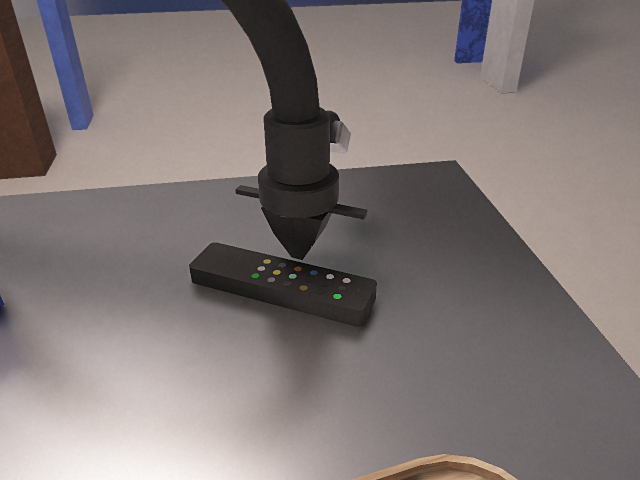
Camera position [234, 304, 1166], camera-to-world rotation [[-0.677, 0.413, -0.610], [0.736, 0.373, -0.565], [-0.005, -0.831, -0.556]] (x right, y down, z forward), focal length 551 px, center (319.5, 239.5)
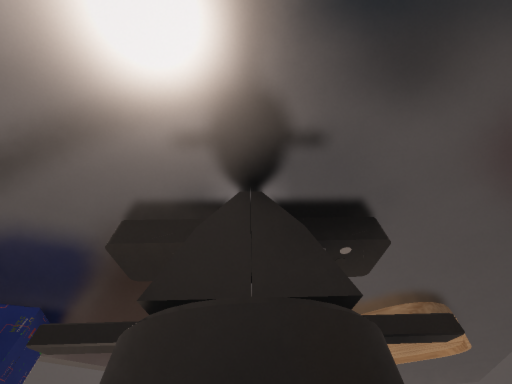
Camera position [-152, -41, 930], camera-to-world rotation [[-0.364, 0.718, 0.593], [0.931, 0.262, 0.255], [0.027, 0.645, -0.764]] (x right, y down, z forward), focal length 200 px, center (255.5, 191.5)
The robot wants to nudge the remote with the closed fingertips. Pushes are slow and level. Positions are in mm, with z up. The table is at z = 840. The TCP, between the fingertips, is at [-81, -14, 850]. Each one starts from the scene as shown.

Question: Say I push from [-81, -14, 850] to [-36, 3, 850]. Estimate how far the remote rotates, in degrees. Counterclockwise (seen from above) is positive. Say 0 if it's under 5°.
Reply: 0

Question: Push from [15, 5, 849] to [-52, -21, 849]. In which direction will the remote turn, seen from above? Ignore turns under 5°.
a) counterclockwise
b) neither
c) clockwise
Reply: c

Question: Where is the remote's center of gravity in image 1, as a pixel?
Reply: [281, 281]

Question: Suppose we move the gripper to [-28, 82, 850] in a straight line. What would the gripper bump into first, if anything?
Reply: The remote

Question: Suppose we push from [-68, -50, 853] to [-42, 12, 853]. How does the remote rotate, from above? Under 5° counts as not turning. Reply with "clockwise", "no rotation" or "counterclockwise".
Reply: no rotation

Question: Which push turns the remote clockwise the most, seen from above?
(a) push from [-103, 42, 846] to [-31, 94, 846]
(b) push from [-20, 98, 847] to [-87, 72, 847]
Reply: (a)
